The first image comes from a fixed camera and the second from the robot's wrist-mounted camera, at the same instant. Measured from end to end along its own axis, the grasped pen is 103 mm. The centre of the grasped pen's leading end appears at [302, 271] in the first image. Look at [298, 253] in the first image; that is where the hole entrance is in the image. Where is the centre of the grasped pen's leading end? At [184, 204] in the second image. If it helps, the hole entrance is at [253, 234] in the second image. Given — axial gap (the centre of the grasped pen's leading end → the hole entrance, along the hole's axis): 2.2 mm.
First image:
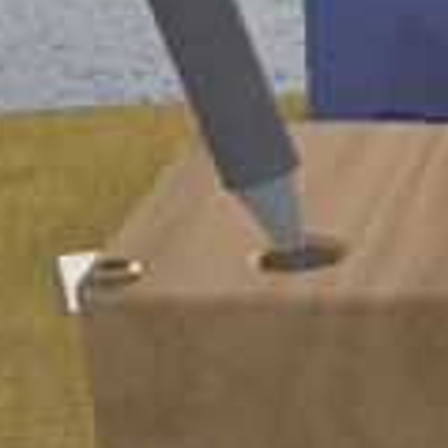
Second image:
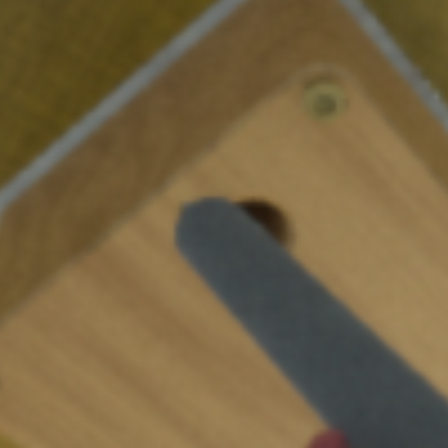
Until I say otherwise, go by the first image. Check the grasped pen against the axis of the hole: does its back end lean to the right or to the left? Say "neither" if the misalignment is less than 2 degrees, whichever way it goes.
Left
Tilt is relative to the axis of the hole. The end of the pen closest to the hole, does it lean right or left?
It leans right.
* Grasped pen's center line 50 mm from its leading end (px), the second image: [306, 331]
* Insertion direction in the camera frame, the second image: [-0.18, -0.54, 0.82]
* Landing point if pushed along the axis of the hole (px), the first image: [304, 286]
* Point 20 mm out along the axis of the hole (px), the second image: [258, 298]
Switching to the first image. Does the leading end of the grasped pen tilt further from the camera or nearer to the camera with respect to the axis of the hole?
Nearer
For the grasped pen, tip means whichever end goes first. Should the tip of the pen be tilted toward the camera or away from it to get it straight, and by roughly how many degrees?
Away from the camera, 11°
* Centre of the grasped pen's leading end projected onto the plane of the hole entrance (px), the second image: [184, 198]
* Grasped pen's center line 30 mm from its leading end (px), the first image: [215, 59]
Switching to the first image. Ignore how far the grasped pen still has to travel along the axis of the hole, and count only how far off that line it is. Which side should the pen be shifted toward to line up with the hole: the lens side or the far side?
the far side
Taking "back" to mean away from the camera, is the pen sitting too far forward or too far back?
too far forward
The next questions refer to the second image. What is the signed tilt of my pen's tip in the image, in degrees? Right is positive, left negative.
-17°
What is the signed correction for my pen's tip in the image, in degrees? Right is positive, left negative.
17°
